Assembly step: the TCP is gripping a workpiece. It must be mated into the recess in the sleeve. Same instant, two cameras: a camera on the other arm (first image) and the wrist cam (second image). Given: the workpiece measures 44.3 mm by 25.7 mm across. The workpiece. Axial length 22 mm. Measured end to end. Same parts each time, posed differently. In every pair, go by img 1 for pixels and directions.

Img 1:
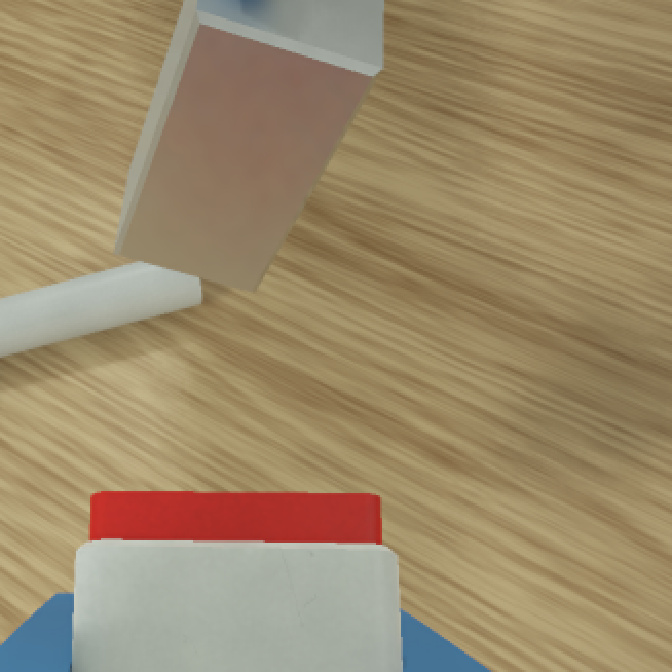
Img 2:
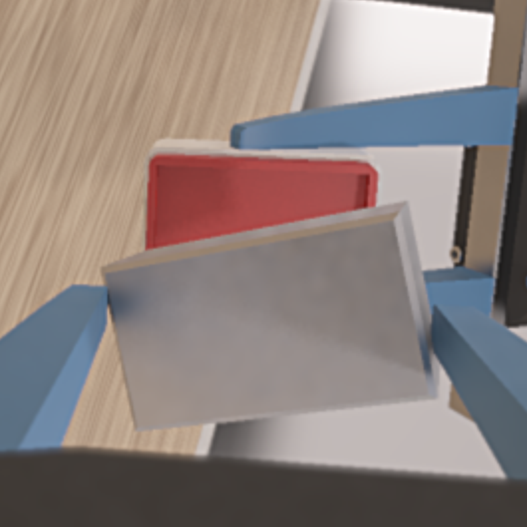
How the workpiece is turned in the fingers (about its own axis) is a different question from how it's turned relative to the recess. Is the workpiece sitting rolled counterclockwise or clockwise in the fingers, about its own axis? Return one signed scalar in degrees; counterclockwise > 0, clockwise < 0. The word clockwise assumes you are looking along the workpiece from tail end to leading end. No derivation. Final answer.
15
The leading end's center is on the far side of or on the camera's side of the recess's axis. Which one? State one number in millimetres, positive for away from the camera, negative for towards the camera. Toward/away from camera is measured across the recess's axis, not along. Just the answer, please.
-2.6
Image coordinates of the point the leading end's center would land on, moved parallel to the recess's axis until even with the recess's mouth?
[229, 540]

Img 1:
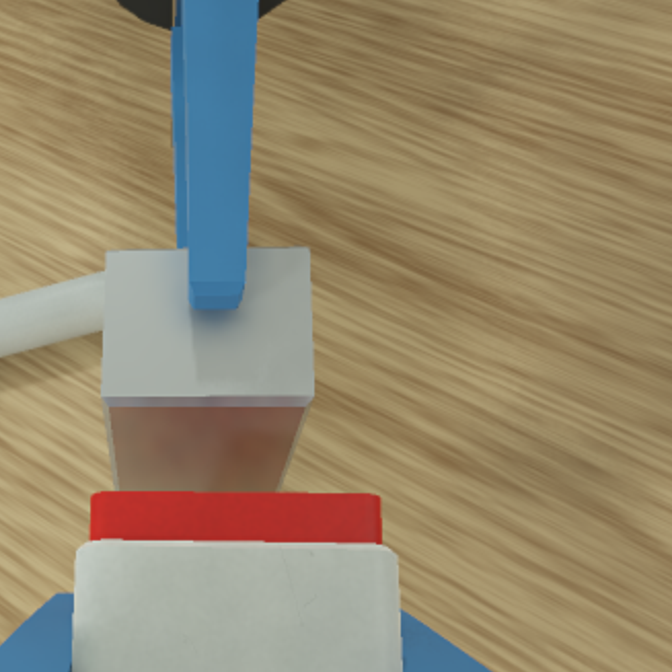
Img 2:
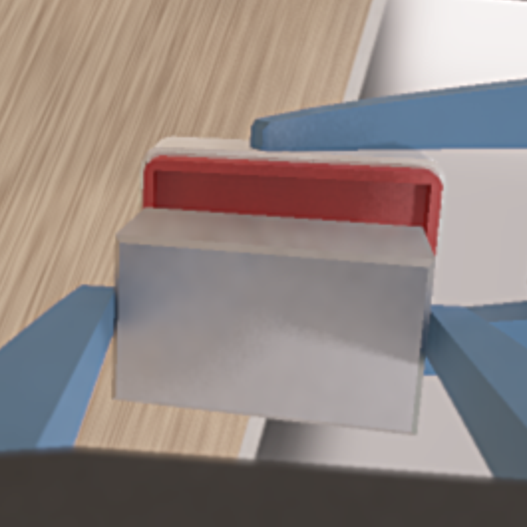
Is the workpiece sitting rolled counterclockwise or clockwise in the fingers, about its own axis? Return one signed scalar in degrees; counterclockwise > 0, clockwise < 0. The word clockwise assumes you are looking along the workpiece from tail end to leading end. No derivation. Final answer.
0
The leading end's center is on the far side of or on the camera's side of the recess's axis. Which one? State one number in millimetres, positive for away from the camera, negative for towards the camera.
1.3
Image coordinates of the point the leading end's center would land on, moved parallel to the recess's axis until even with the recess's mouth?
[198, 546]

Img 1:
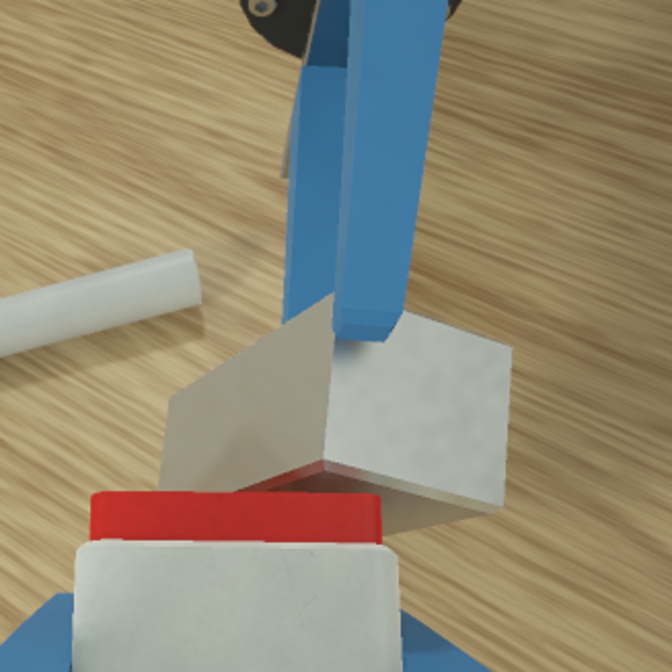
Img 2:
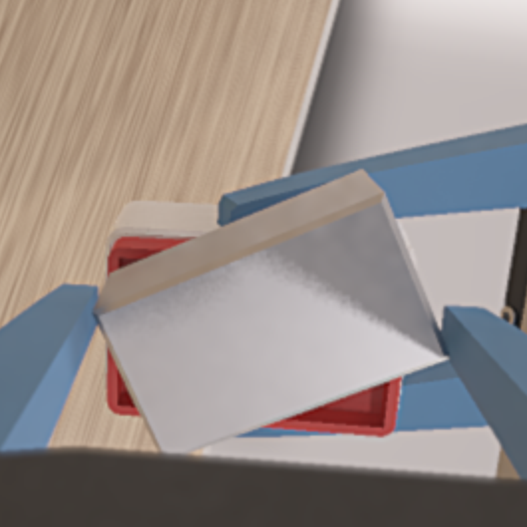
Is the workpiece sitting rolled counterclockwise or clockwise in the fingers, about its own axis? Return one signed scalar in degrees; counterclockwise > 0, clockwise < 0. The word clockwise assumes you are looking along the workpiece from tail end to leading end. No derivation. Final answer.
26
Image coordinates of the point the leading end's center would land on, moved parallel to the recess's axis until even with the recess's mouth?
[305, 544]
